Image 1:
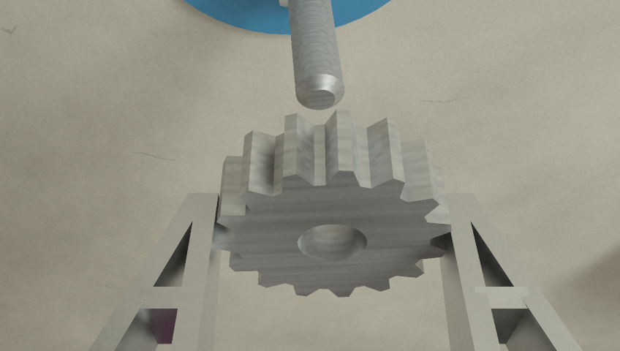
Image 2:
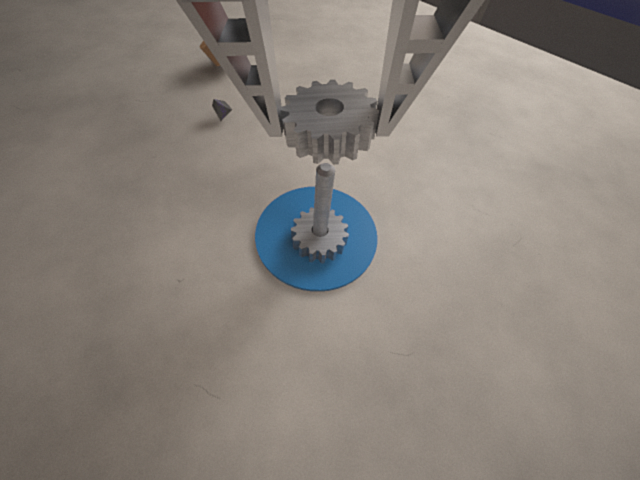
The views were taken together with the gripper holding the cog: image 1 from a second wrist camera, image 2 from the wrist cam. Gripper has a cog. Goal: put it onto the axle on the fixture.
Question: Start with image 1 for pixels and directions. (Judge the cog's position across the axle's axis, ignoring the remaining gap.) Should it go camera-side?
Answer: Yes.
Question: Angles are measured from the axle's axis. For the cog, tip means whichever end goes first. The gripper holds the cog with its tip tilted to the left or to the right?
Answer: The tip is tilted to the right.
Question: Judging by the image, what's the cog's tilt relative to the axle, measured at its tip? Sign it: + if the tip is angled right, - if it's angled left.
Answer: 4°
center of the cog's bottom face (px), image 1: (330, 185)
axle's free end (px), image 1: (321, 100)
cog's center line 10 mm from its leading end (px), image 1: (332, 239)
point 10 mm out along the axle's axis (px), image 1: (326, 142)
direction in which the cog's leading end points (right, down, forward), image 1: [0.00, -0.79, 0.62]
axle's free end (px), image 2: (326, 166)
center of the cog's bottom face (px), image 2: (329, 132)
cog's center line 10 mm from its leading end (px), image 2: (329, 108)
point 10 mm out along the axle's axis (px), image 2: (327, 148)
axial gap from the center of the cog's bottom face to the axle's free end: 18.3 mm
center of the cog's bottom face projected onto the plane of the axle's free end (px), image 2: (325, 168)
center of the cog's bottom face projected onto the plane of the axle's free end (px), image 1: (321, 103)
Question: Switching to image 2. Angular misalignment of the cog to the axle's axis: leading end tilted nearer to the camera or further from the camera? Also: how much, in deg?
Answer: 1 degree further
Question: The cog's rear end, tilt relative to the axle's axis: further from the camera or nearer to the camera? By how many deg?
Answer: 1 degree nearer
